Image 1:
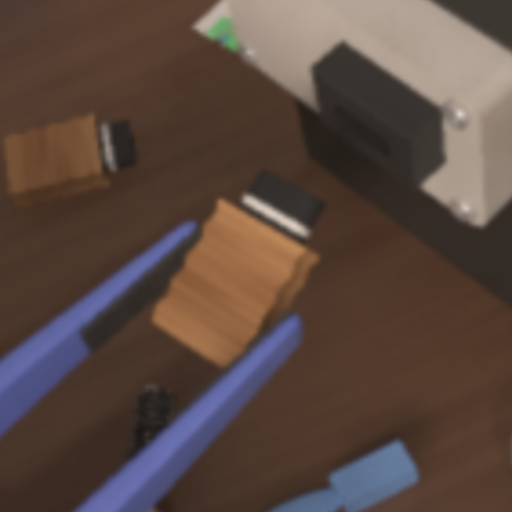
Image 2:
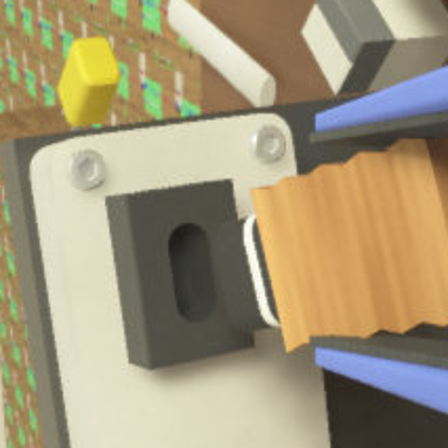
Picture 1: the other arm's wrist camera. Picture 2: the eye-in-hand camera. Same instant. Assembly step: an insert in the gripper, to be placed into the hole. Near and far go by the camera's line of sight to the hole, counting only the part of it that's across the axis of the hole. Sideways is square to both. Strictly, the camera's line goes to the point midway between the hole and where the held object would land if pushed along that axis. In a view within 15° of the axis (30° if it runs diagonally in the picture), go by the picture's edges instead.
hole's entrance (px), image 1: (361, 130)
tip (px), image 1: (294, 185)
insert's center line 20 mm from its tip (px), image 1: (243, 271)
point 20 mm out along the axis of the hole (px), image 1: (293, 191)
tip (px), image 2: (235, 278)
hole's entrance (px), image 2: (192, 273)
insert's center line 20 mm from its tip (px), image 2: (344, 251)
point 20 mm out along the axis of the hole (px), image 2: (248, 277)
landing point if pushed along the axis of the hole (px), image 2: (182, 273)
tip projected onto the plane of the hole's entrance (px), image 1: (361, 125)
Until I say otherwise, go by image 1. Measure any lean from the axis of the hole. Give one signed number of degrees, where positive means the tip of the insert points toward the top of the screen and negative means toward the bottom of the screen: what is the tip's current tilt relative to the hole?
18.1
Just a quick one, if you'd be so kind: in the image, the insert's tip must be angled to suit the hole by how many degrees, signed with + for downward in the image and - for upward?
+18.1°
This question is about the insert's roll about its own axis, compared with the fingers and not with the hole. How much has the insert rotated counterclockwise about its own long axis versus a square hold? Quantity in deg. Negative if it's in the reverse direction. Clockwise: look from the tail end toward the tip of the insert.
7.5
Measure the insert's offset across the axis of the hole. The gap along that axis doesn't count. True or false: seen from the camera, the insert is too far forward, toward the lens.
True
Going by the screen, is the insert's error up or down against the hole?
The error is up on the screen.
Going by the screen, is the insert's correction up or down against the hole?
The correction is down on the screen.
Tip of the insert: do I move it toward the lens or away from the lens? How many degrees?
Away from the lens, 14.9°
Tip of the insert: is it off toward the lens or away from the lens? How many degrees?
Toward the lens, 14.9°
